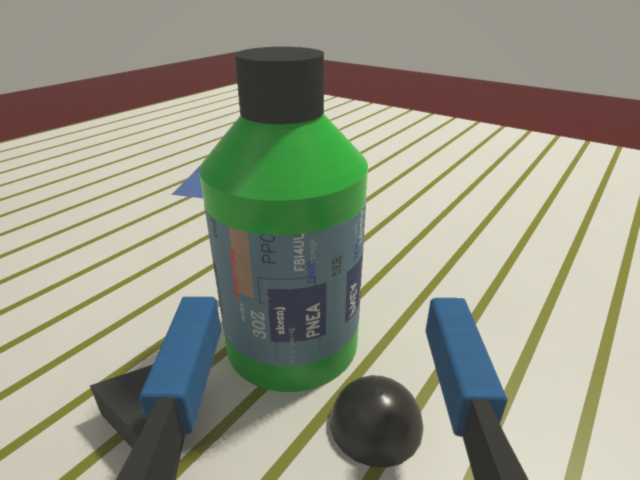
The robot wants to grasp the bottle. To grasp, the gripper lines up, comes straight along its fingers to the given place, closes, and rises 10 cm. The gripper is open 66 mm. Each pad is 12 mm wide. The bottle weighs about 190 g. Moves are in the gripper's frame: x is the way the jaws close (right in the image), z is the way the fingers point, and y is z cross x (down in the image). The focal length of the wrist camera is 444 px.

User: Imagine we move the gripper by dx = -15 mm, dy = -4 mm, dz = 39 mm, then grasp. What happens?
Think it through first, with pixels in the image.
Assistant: Open fingertips: [199, 240] and [369, 241]
Their height above the table: 54 mm
Way in: clear.
The fingers overlap it by 27 mm from their tips.
Width at the pads: 58 mm
Once gripped, the pads press on it about 10° from head-on.
Weight: about 190 g
Center of mass: [288, 245]
The pads can hold that.
Answer: It's held firmly, and lifts cleanly.
